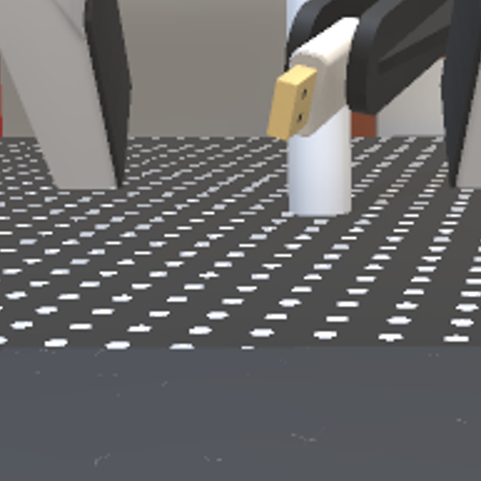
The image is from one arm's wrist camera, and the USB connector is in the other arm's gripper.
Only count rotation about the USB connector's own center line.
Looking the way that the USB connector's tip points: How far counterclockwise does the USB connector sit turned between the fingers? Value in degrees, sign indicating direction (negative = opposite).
7

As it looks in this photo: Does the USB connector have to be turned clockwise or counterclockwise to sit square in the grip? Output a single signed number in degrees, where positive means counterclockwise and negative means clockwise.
7
